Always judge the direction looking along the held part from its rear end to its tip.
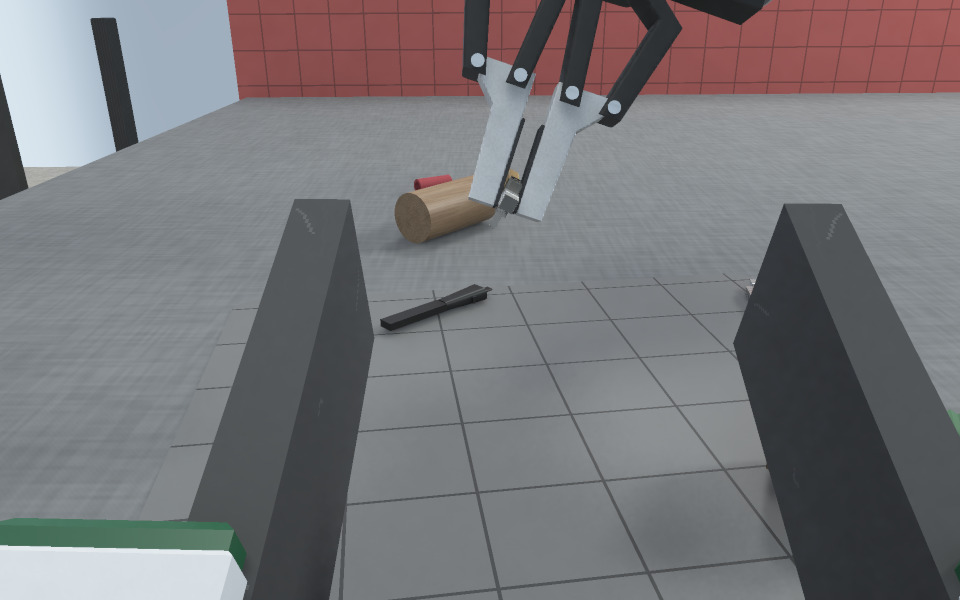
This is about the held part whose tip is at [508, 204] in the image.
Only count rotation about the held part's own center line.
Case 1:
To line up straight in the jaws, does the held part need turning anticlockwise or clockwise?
clockwise

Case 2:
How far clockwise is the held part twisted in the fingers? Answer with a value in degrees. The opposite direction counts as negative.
-10
